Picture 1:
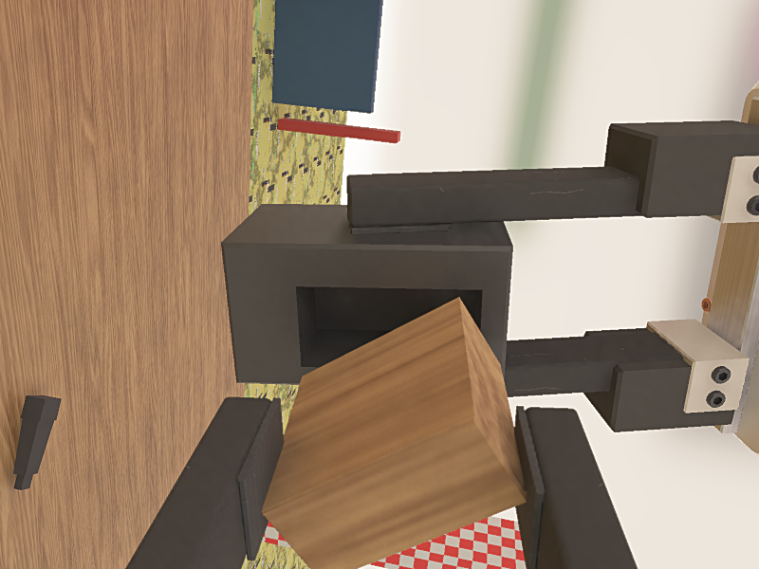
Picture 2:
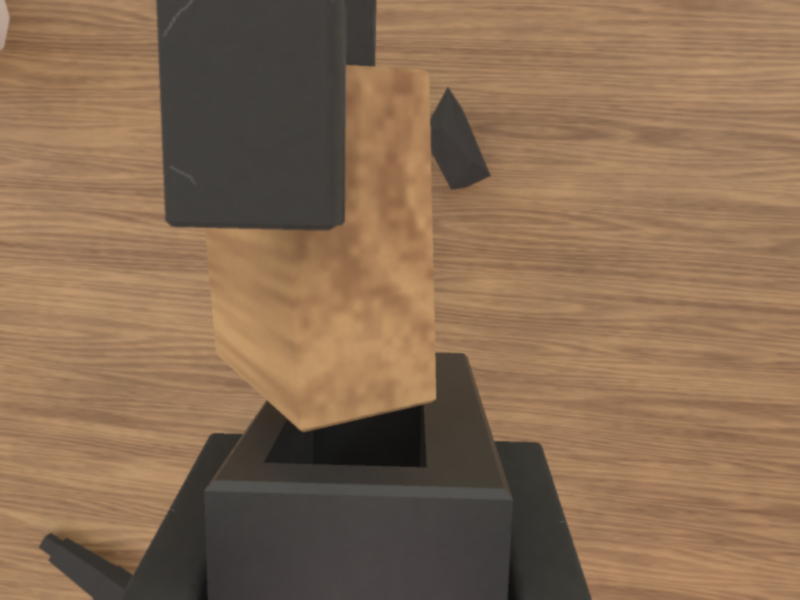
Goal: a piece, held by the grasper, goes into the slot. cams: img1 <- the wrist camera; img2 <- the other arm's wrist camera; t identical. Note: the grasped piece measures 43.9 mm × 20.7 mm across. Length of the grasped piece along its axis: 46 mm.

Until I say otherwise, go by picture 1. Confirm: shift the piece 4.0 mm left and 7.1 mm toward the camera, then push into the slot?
No. Tilt the piece's back end 2.9° toward the camera, pivoting on its leading end. Twist it 30.5° clockwise, as seen from its back end. Then make that move, and push it straight in.
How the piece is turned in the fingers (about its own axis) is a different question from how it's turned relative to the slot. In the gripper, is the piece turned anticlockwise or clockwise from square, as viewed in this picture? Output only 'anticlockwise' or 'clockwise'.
anticlockwise
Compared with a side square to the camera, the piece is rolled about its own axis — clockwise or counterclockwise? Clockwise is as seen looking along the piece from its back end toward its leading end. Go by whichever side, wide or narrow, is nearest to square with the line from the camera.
Counterclockwise
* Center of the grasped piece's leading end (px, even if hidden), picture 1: (399, 369)
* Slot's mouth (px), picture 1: (388, 329)
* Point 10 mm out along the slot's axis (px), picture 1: (385, 348)
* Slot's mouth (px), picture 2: (358, 408)
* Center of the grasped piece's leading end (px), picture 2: (312, 377)
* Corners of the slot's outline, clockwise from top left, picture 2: (313, 370), (422, 372), (426, 467), (263, 462)
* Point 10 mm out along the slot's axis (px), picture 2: (359, 352)
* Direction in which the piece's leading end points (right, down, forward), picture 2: [0.03, 0.98, 0.19]
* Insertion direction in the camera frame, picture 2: [-0.02, 0.98, 0.17]
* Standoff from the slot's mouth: 6.4 mm
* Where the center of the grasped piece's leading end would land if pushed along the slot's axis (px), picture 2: (312, 414)
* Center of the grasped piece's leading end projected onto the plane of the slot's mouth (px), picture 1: (401, 356)
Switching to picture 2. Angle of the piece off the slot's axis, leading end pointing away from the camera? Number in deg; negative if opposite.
0.8
